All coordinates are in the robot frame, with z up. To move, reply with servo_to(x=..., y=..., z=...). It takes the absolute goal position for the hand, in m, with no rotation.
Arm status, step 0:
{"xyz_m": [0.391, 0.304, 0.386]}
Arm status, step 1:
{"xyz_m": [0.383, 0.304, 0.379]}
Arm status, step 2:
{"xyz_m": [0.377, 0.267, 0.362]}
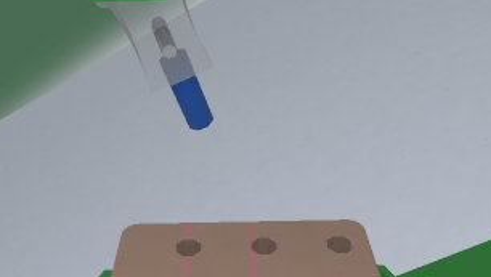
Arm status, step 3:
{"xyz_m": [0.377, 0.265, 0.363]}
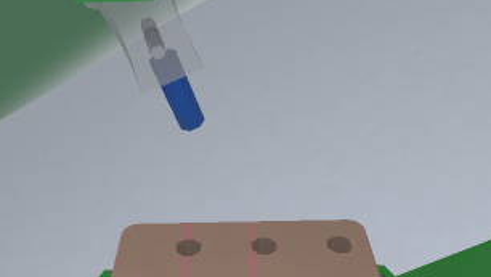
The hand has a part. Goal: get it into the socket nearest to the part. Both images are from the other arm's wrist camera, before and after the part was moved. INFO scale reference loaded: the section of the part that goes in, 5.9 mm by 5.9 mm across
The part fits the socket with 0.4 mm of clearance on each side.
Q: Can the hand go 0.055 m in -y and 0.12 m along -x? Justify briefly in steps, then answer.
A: Now at [0.377, 0.265, 0.363]
Move by [-0.120, -0.055, 0.000]
x: 0.377 - 0.120 = 0.257
y: 0.265 - 0.055 = 0.210
z: 0.363 + 0.000 = 0.363
Answer: servo_to(x=0.257, y=0.210, z=0.363)
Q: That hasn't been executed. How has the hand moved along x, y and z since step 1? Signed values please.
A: [-0.006, -0.039, -0.016]
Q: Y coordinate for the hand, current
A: 0.265
